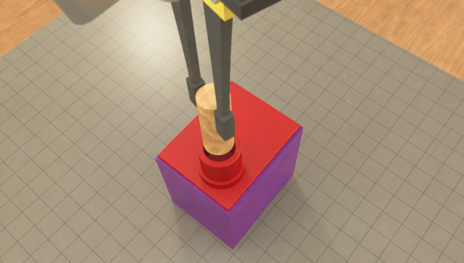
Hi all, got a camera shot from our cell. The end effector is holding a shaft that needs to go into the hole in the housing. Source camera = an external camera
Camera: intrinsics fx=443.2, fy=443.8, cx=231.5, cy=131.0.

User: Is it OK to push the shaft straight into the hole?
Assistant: Not yet. Swing the shaft's rear end 6° closer to the camera, pivoting on its leading end. Then push it straight in.
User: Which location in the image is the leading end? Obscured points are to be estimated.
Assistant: (218, 143)
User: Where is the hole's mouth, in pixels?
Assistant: (219, 147)
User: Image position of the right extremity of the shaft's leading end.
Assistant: (231, 142)
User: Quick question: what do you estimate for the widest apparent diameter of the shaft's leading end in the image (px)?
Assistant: 24
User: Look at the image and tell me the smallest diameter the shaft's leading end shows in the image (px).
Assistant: 20
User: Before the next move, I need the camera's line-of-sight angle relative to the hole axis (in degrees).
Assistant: 28
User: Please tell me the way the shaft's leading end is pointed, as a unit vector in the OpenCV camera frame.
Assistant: [0.05, 0.58, 0.81]
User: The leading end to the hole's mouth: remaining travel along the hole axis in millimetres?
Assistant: 3.9 mm
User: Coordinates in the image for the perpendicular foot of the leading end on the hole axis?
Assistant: (218, 143)
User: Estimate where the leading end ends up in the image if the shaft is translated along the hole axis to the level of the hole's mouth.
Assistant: (219, 147)
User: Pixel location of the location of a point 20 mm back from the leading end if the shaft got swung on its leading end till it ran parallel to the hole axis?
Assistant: (216, 126)
